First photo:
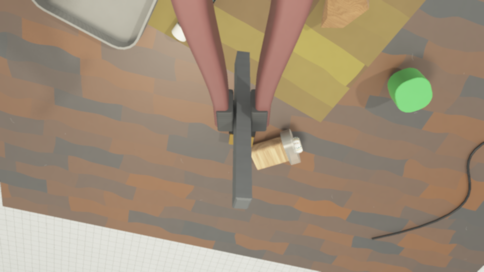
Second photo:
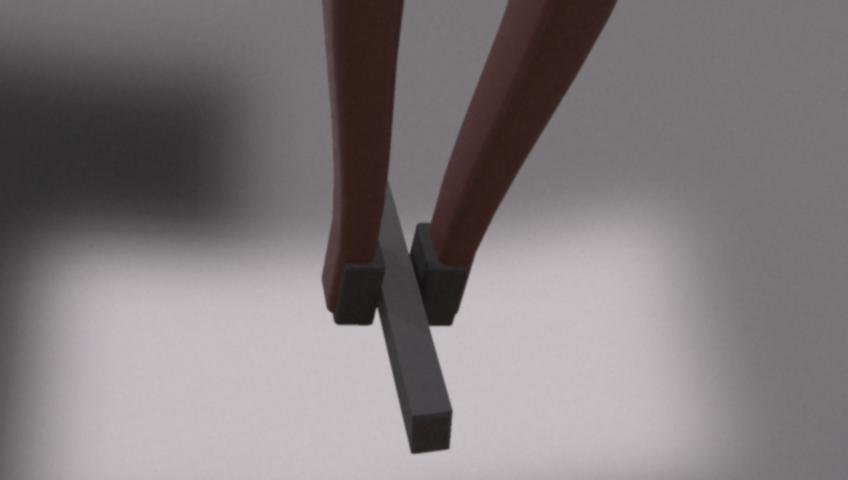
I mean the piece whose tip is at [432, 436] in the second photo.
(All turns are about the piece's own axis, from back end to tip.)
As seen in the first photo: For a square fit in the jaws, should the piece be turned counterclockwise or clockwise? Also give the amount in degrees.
counterclockwise, 10°
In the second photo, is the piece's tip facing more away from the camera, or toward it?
toward
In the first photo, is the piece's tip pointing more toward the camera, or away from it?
away
